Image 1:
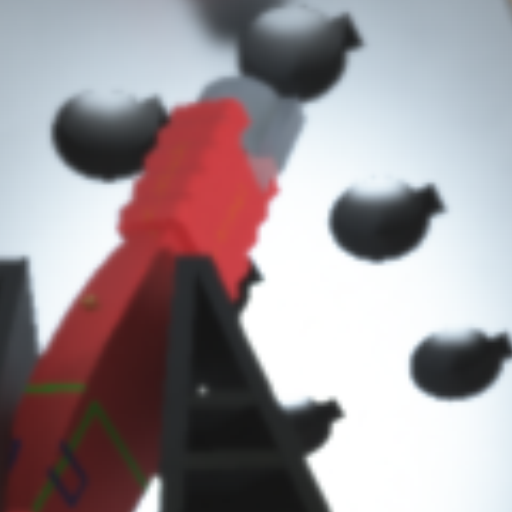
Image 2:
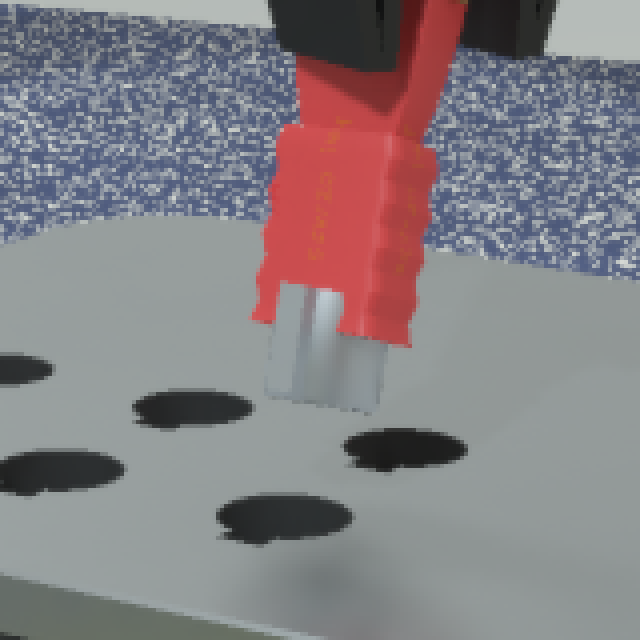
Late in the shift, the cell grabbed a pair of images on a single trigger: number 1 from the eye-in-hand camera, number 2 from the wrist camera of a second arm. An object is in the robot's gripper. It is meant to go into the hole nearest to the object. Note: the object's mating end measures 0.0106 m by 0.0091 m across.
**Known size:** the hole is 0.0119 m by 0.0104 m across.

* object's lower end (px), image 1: (245, 113)
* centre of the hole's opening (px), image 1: (291, 56)
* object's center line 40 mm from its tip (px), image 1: (89, 438)
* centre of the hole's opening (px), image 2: (284, 515)
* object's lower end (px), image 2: (319, 404)
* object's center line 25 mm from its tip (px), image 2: (368, 84)
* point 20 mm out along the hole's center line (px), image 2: (283, 264)
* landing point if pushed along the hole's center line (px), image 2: (319, 500)
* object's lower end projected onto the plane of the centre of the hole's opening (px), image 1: (245, 71)
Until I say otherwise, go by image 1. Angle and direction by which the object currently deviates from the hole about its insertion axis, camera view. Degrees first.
5° clockwise
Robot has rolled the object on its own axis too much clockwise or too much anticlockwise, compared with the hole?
clockwise
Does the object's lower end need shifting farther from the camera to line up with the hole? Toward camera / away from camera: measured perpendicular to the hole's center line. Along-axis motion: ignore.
no
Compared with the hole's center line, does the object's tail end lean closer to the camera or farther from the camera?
farther
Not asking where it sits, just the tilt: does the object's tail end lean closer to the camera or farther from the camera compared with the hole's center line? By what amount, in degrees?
farther, 10 degrees
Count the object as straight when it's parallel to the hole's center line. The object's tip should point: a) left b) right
a
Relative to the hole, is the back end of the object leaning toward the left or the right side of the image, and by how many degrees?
Toward the left side, 18 degrees
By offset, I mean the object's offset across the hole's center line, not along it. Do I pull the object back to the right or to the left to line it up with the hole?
right
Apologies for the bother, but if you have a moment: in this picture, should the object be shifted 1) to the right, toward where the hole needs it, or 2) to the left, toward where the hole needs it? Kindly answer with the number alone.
1
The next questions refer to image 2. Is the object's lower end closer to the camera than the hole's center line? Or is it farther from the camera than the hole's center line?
farther
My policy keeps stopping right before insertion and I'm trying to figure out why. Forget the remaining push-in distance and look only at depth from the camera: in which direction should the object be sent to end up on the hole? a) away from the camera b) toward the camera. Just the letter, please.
b
